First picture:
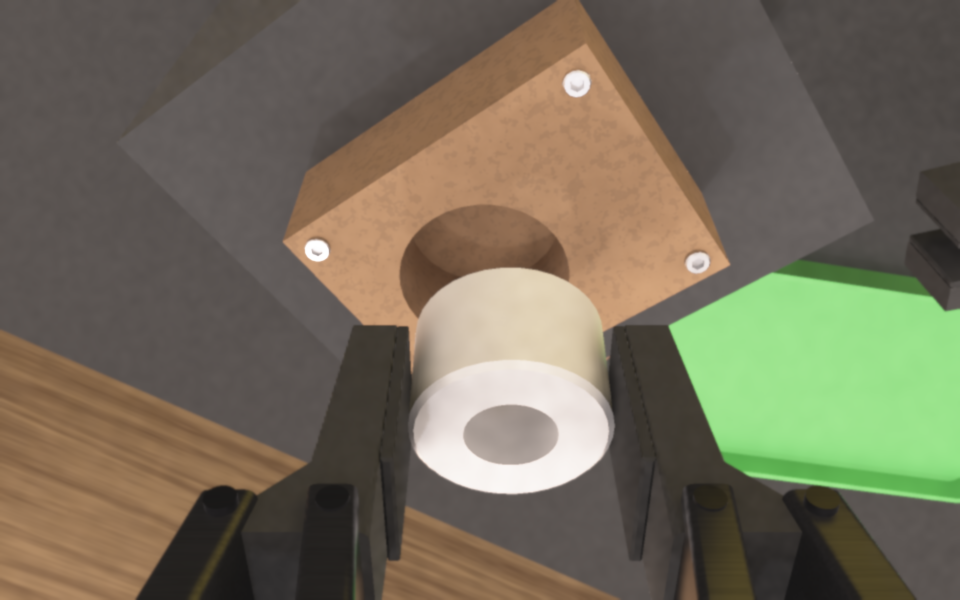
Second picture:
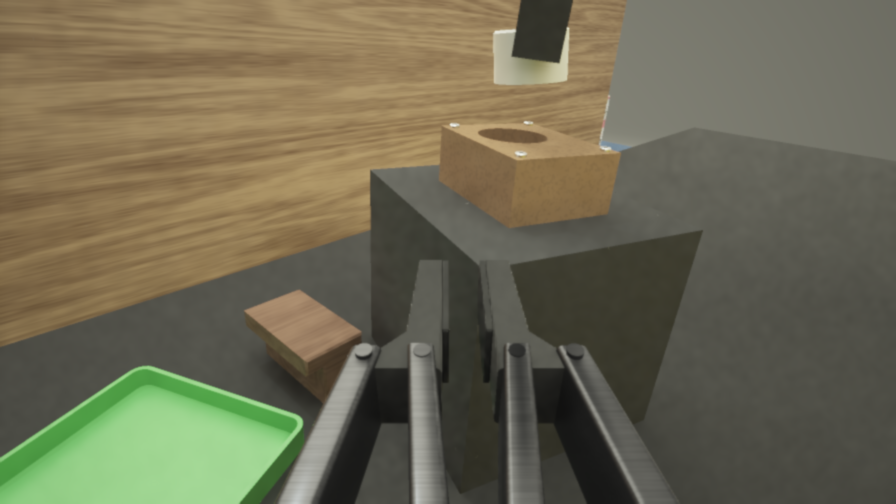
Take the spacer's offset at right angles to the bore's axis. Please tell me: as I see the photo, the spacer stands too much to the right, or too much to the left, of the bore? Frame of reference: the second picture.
Too much to the right
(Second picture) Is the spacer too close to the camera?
Yes.
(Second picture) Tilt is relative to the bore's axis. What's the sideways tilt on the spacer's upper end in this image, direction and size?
Left, 7°
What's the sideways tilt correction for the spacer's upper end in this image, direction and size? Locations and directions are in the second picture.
Right, 7°
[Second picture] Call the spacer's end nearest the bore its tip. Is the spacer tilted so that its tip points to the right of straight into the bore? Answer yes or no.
yes
